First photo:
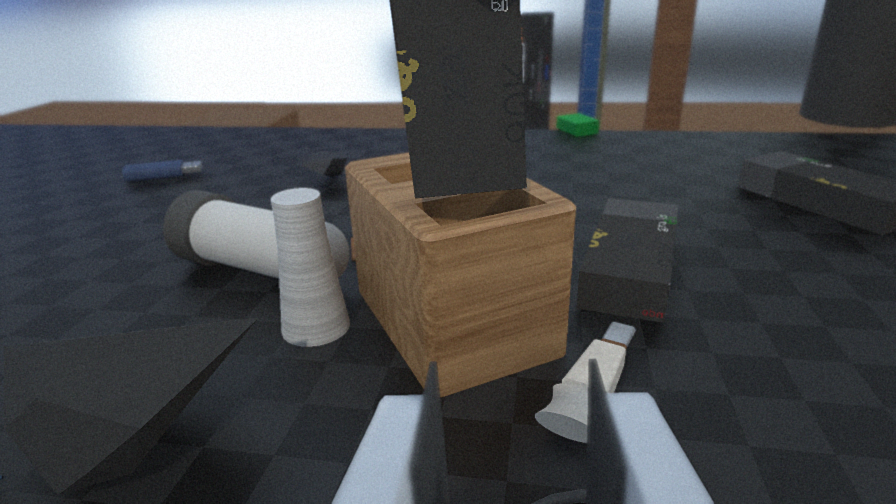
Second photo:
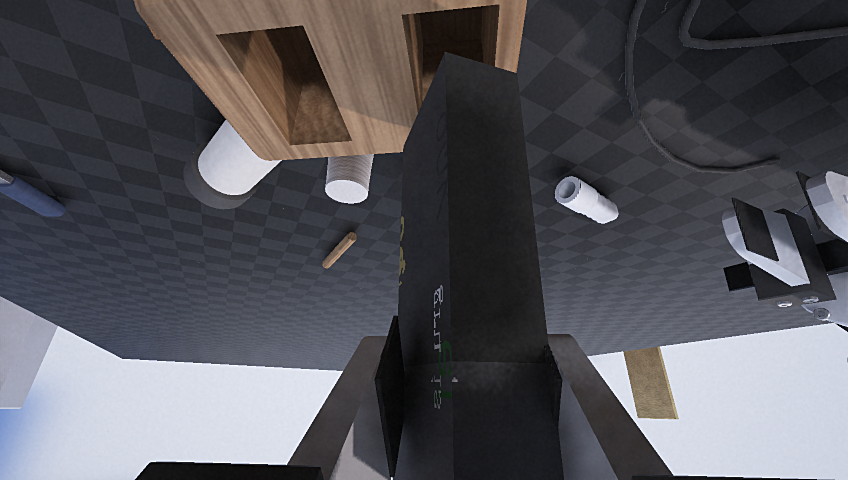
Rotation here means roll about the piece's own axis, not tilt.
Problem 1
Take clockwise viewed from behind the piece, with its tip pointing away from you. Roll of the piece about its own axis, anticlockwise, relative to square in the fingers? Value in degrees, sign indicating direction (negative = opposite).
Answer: -25

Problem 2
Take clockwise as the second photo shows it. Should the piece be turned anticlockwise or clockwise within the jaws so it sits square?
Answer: Anticlockwise
